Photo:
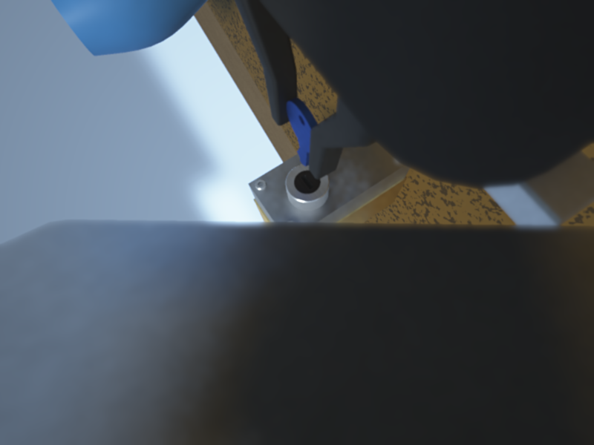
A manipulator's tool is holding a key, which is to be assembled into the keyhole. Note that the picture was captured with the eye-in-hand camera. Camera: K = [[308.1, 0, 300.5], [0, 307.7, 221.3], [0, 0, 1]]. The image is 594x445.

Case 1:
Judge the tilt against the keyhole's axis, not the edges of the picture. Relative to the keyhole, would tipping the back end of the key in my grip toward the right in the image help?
No
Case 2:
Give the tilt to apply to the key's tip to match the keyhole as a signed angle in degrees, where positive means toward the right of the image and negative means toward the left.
+3°
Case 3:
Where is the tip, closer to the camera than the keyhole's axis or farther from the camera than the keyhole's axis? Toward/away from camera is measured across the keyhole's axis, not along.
Farther
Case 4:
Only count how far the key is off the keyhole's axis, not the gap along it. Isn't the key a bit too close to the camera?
No
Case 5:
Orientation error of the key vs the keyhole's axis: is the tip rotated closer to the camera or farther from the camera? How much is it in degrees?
8 degrees farther
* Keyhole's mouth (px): (307, 182)
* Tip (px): (302, 161)
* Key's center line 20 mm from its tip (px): (304, 141)
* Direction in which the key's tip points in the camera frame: [-0.02, 0.23, 0.97]
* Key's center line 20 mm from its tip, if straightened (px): (300, 135)
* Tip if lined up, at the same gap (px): (306, 165)
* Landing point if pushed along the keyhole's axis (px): (304, 178)
